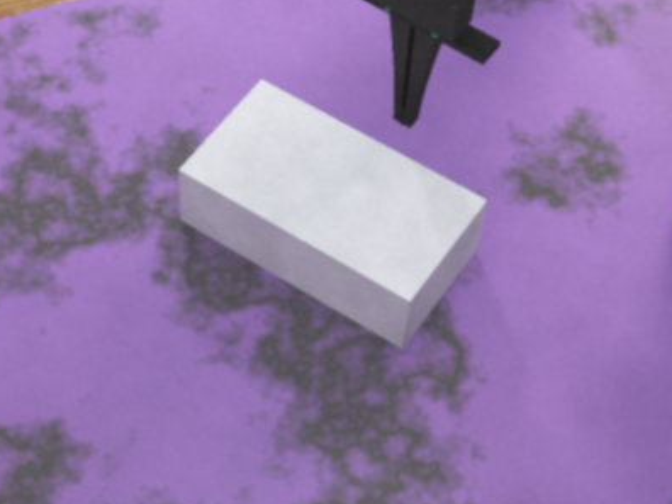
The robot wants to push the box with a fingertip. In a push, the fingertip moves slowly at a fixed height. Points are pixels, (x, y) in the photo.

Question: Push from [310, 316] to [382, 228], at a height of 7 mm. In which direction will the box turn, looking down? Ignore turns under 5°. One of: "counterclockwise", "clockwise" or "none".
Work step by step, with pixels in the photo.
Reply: In the photo, it goes mostly up.
The center of mass is at [329, 210]. Projected to the push's height, it's at [328, 228].
The push's line passes right of the center of mass.
Pushing up, right of the center of mass, turns it counterclockwise.
Answer: counterclockwise
